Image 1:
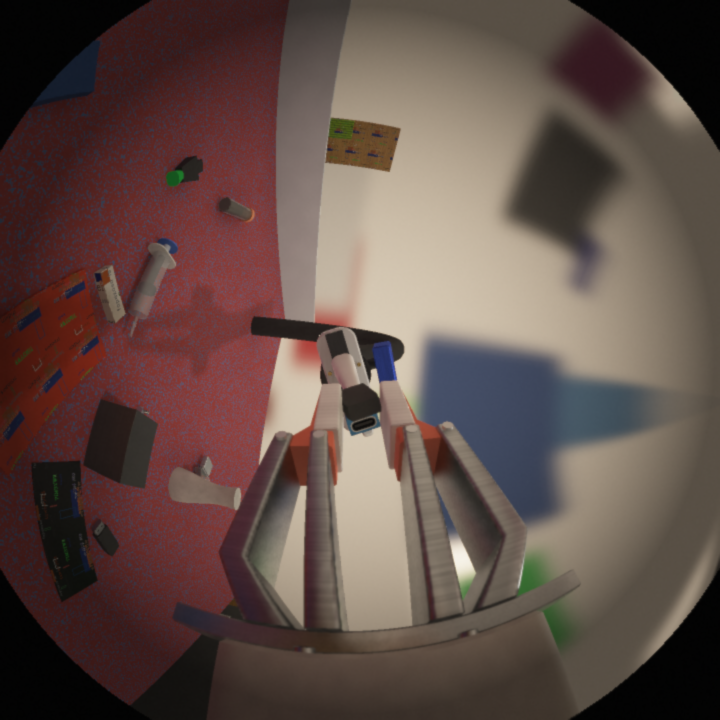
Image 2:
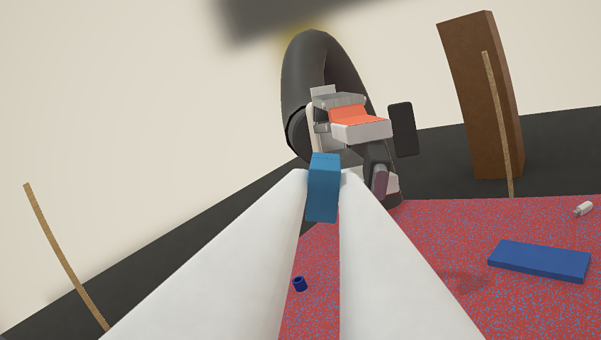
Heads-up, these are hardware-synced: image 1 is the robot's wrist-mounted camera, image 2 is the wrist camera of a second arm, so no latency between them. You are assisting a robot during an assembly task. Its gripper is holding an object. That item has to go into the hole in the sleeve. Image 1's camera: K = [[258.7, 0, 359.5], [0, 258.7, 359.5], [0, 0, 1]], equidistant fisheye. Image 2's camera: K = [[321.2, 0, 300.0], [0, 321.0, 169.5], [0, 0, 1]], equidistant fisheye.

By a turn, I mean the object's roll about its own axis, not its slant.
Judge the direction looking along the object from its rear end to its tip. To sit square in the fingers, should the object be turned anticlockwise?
No
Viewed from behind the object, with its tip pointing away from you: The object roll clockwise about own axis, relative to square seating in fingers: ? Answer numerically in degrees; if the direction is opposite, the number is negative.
-13
